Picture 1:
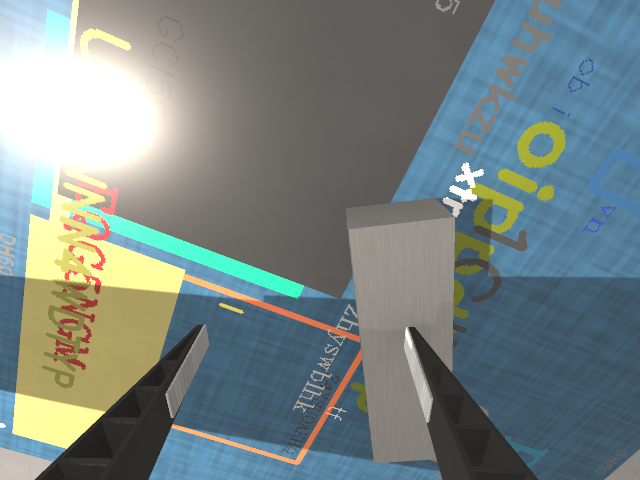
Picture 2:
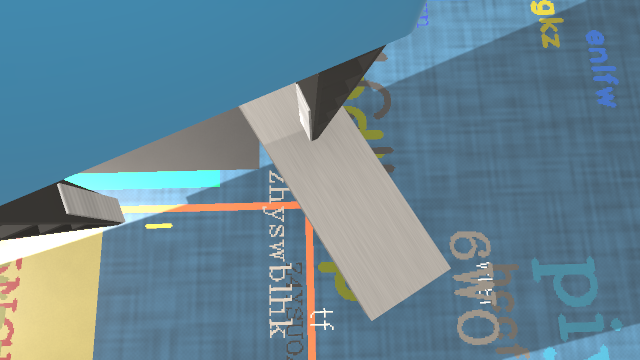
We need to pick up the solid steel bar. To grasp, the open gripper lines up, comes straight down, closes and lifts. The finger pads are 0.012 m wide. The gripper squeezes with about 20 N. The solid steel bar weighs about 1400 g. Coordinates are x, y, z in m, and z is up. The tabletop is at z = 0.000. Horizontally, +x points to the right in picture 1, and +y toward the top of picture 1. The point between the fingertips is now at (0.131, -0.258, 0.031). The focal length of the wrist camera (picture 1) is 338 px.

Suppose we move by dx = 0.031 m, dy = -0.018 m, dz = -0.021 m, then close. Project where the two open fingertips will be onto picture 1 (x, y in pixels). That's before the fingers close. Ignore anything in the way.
(281, 337) and (451, 340)

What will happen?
It's held firmly, and lifts cleanly.

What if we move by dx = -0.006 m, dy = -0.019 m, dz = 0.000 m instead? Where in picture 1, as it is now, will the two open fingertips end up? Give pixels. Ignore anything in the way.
(201, 366) and (389, 369)

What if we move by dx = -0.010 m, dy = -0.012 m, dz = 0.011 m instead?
(181, 370) and (385, 373)
